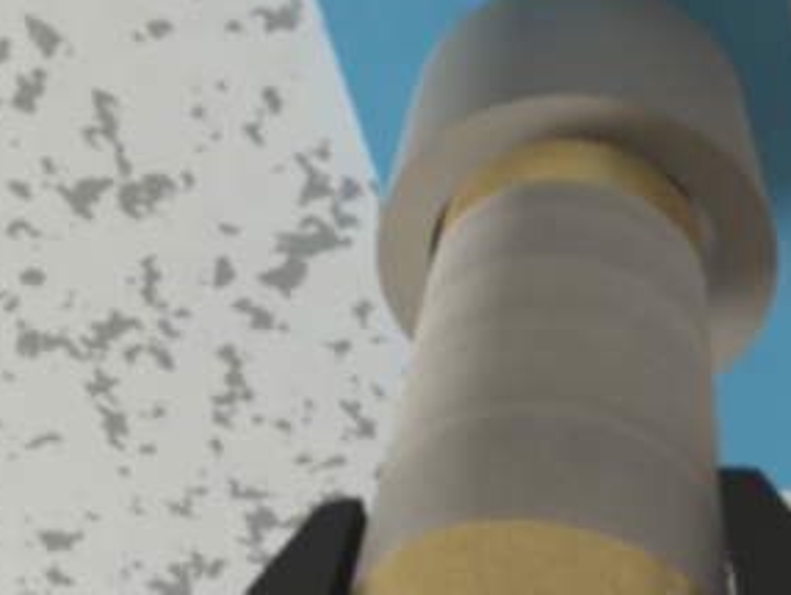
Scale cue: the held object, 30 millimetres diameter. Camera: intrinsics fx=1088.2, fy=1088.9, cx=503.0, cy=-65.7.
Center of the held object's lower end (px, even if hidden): (571, 236)
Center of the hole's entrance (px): (574, 267)
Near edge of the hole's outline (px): (576, 145)
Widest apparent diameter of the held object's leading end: 221 px
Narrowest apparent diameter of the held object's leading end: 176 px
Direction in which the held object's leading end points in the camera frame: [0.11, -0.41, 0.91]

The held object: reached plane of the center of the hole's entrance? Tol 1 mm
Yes
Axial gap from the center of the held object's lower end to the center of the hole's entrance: 0.7 mm
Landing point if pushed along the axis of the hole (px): (571, 233)
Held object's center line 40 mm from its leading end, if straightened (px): (564, 547)

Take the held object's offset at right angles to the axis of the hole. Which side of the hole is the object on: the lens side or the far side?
the lens side

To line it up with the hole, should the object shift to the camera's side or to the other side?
the other side

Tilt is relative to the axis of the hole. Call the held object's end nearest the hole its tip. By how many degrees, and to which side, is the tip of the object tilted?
2.2° to the right

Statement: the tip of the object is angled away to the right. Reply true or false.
true
